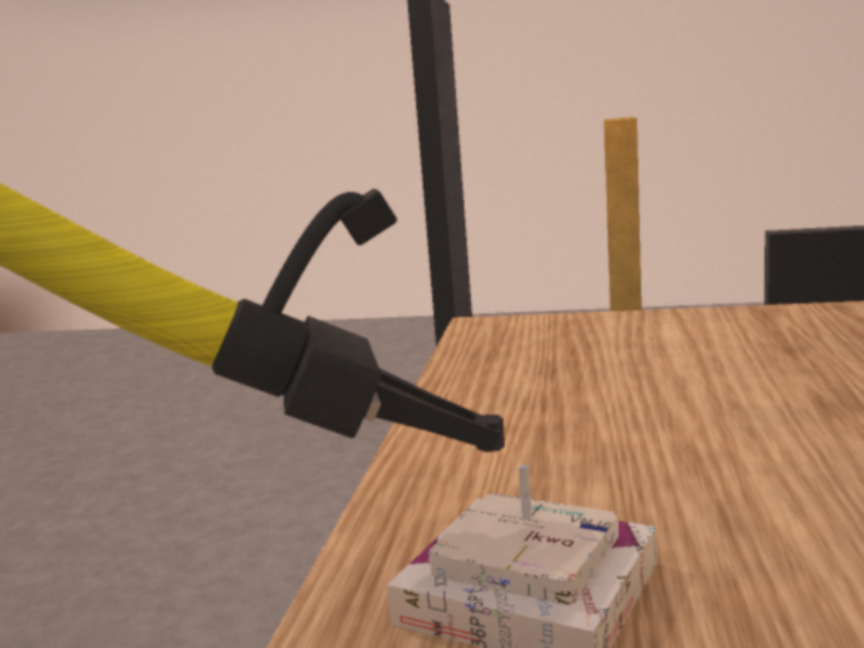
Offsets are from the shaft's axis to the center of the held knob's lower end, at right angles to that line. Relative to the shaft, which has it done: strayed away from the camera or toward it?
away

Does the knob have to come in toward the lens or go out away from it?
in

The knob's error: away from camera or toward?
Away from the camera.

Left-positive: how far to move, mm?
-22.0 mm
